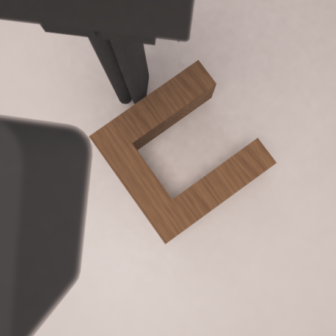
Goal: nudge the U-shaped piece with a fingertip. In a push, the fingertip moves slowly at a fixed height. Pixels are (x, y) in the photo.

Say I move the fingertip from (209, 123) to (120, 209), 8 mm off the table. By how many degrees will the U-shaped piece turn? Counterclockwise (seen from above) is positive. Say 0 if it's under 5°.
0
